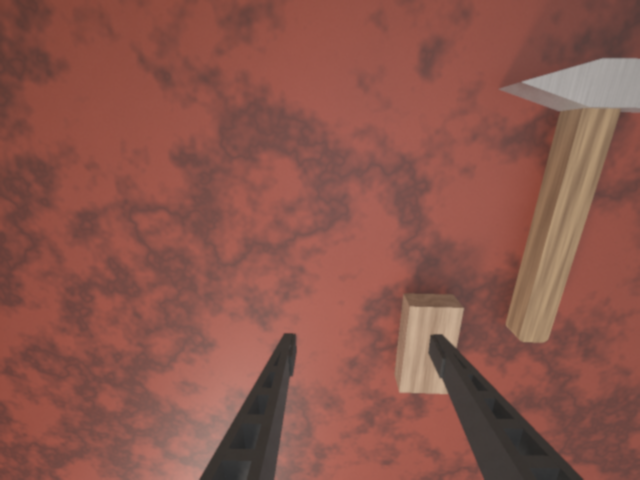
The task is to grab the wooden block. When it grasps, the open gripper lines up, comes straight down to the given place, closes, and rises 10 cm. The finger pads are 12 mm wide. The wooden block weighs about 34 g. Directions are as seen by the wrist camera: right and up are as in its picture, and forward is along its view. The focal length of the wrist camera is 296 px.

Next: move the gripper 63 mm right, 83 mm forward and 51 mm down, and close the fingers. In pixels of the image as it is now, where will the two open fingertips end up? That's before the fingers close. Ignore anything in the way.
(383, 369) and (469, 370)

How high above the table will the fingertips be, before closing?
12 mm

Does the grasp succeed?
Yes

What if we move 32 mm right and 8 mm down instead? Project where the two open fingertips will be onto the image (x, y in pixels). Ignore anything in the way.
(357, 357) and (490, 358)

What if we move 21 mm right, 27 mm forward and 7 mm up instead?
(333, 315) and (446, 316)

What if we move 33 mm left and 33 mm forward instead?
(248, 324) and (356, 325)

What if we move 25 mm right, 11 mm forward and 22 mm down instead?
(342, 375) and (465, 376)

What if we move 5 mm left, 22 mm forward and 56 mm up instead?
(290, 235) and (405, 235)

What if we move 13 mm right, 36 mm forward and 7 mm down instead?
(320, 334) and (428, 335)

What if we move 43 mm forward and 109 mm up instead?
(301, 156) and (404, 155)

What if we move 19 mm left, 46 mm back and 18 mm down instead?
(234, 435) and (423, 439)
